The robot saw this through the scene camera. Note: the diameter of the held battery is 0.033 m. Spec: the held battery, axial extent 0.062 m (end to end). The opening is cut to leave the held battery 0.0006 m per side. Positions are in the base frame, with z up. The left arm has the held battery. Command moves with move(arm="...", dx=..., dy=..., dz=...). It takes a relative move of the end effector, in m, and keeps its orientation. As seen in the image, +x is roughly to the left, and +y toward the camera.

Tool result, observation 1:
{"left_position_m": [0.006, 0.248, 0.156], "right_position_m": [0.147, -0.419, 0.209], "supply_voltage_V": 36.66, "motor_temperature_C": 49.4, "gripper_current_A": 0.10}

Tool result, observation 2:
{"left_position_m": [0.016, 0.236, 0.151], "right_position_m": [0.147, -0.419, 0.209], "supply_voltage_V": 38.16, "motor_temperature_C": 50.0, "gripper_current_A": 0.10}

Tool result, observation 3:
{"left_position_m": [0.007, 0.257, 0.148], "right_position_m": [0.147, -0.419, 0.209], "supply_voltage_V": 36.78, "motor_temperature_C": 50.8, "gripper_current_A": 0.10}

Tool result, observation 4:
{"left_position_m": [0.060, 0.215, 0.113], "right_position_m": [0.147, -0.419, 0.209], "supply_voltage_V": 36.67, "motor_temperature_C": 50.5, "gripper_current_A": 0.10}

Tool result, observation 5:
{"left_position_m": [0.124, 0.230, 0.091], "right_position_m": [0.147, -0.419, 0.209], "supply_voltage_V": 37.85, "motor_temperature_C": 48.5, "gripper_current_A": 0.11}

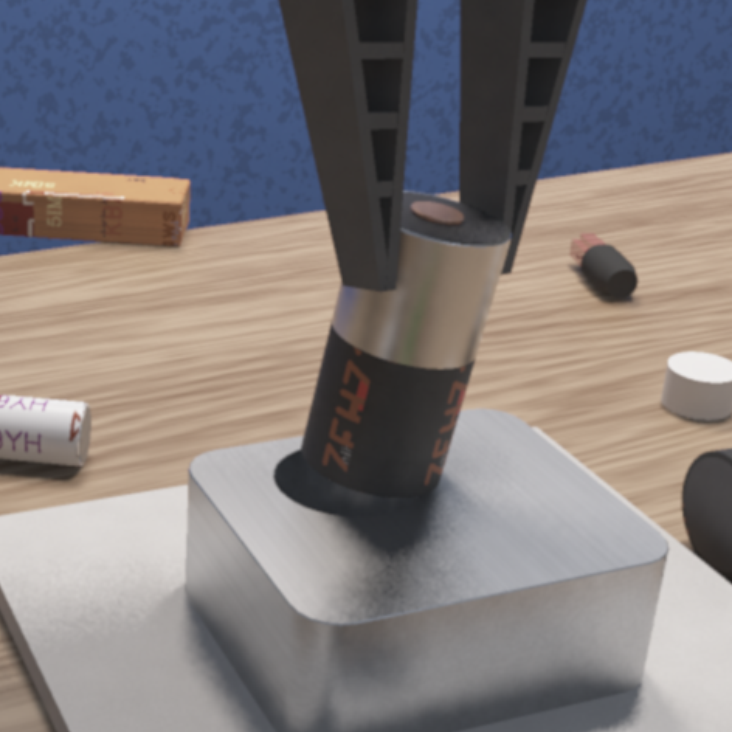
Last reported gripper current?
0.11 A

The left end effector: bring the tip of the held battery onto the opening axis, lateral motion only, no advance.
move(arm="left", dx=0.006, dy=0.003, dz=0.000)

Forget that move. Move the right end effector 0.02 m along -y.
move(arm="right", dx=0.000, dy=-0.020, dz=0.000)
